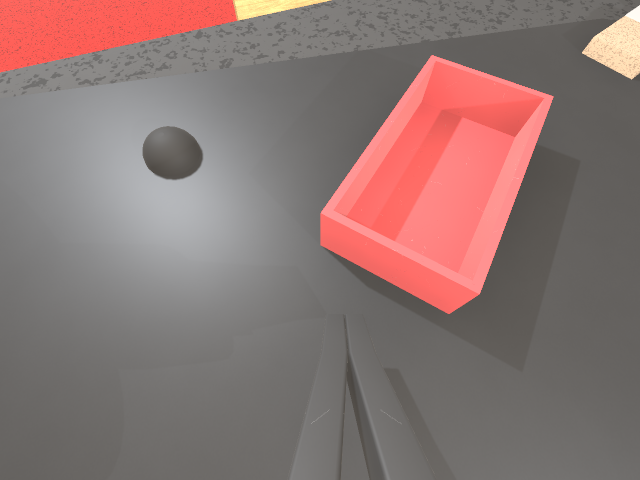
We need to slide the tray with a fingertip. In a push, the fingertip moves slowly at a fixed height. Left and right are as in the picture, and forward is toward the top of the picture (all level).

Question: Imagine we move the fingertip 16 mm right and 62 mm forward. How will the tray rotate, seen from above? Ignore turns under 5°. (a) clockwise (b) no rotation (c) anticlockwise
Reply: a

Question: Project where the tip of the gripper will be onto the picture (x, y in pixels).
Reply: [371, 202]

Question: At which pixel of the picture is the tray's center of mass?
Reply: [436, 174]

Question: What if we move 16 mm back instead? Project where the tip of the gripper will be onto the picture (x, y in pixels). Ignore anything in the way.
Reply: [345, 371]
